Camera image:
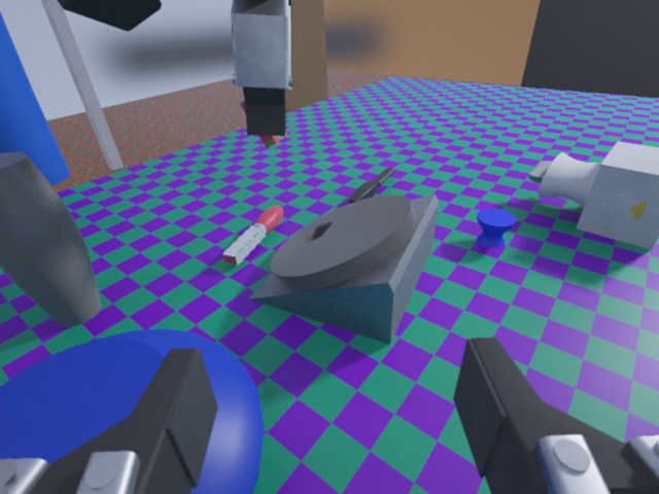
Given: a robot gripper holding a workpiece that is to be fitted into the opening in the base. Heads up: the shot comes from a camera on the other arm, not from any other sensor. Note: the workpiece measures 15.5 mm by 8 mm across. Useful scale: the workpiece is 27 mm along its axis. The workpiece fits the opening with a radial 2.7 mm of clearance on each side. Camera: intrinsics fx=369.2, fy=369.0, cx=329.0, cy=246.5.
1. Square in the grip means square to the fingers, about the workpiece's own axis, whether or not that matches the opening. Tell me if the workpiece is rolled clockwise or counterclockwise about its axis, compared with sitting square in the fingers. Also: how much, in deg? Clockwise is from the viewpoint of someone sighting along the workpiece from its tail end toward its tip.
Clockwise, 31 degrees
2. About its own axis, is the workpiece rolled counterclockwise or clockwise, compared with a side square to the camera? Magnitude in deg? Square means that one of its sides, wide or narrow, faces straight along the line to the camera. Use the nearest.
Clockwise, 35 degrees
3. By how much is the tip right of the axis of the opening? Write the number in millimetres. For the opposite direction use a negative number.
3.3
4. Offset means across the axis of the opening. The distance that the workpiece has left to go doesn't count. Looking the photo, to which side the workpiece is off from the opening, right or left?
Right
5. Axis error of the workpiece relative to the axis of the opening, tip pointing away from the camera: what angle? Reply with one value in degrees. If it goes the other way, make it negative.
1
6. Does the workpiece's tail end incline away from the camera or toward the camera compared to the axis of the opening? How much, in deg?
Toward, 1 degree
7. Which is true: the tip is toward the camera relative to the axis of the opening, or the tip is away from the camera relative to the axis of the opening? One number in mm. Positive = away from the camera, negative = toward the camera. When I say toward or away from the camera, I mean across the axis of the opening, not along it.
2.3
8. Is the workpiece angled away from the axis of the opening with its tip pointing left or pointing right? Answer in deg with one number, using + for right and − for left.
4
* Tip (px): [277, 141]
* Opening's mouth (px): [317, 232]
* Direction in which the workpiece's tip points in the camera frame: [0.47, 0.80, 0.37]
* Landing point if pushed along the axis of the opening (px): [321, 228]
